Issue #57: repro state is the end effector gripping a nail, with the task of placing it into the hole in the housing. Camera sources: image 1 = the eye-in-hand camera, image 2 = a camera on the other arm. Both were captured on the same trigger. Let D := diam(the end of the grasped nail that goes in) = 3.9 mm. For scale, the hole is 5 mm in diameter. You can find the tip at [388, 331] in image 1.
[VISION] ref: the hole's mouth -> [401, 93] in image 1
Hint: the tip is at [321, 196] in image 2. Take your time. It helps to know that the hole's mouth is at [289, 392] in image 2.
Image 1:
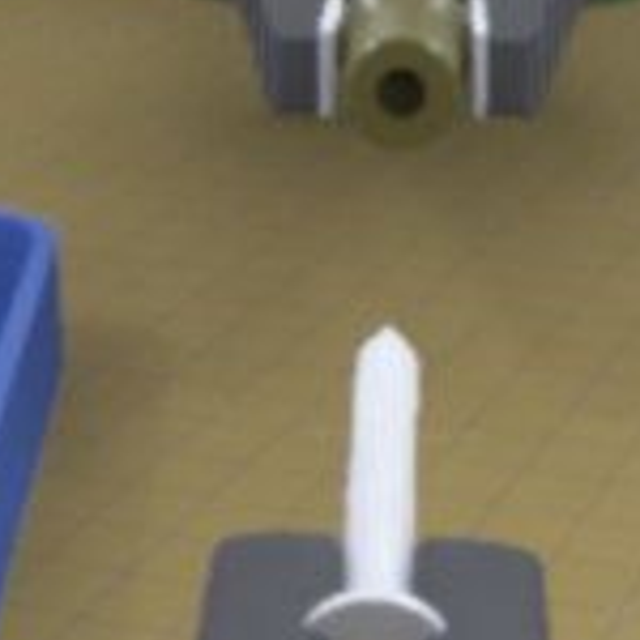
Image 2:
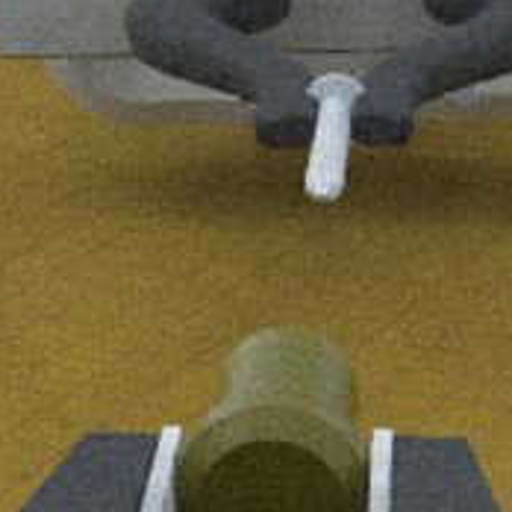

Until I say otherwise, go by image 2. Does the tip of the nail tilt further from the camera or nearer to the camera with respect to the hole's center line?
nearer
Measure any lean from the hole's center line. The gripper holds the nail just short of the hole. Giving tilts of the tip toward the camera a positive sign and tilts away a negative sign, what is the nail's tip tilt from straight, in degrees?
+2.5°
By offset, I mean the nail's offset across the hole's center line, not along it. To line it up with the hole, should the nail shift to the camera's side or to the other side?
the camera's side
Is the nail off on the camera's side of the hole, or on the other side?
the other side
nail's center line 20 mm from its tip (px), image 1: [382, 455]
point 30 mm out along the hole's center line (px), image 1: [396, 183]
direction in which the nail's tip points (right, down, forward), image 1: [0.02, -0.47, 0.88]
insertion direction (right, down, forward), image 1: [0.02, -0.43, 0.90]
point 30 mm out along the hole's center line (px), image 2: [306, 278]
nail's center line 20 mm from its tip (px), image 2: [328, 155]
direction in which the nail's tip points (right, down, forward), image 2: [0.03, 0.42, -0.91]
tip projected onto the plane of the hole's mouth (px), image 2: [290, 407]
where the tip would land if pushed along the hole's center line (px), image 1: [400, 106]
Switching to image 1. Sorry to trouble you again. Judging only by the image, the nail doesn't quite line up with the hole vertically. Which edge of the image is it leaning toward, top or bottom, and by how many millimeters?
Bottom, 1.3 mm
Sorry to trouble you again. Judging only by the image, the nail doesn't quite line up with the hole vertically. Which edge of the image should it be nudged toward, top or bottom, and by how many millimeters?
Top, 1.3 mm
